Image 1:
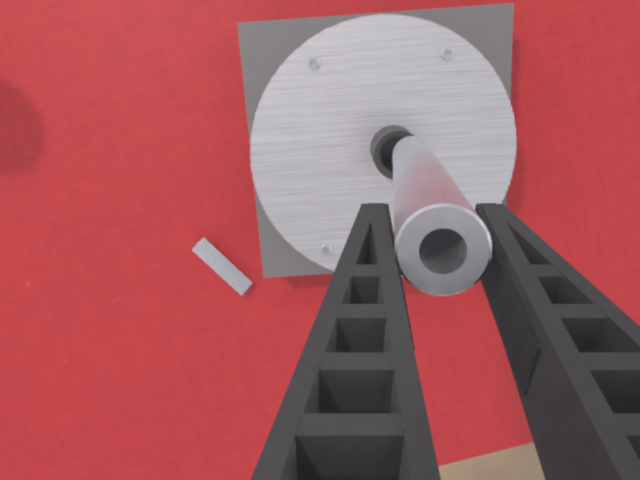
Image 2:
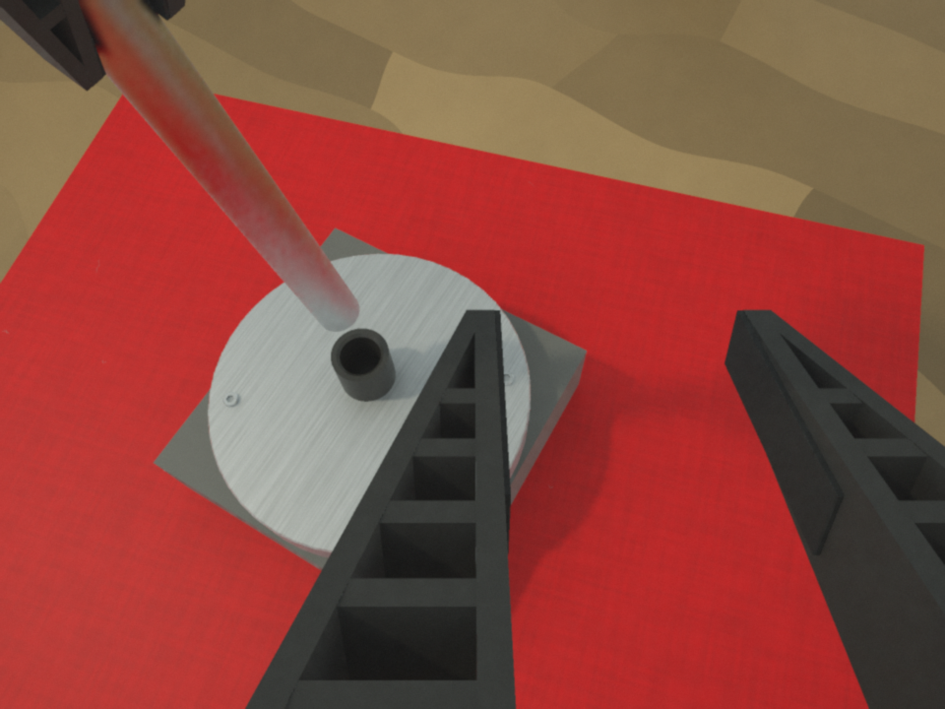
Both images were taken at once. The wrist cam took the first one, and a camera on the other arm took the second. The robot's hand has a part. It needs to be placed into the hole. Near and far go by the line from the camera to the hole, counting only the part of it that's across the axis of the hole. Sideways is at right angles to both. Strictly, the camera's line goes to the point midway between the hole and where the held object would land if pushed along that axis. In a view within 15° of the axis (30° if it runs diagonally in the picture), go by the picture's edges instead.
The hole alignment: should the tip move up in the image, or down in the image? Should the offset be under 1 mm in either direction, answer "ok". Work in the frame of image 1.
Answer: down
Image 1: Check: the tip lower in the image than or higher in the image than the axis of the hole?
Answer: higher
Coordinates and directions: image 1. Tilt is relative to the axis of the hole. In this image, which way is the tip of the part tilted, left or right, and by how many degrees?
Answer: Right, 7 degrees
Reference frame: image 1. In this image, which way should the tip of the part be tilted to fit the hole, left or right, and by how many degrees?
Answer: Left, 7 degrees
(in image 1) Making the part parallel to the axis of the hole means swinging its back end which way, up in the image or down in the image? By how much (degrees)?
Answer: down, 4°
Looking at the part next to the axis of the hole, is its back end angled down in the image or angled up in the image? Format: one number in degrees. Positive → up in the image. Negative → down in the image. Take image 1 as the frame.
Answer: +4
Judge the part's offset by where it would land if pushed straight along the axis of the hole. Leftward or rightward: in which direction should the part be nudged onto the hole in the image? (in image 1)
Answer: Leftward
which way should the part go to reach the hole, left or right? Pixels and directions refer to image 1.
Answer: left
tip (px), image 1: (411, 155)
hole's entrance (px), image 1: (398, 155)
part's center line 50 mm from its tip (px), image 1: (418, 176)
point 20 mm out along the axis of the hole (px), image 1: (406, 166)
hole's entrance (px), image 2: (359, 354)
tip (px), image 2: (338, 311)
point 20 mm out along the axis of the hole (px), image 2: (347, 323)
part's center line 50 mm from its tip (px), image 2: (264, 216)
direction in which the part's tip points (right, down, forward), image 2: [0.16, 0.37, 0.92]
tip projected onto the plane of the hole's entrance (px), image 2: (352, 344)
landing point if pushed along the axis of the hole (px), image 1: (402, 144)
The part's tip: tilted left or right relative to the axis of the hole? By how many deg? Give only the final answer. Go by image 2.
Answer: right, 8°
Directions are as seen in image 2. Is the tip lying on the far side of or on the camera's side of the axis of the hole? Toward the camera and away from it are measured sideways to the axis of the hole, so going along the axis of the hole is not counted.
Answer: far side
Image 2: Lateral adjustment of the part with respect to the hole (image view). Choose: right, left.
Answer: Right
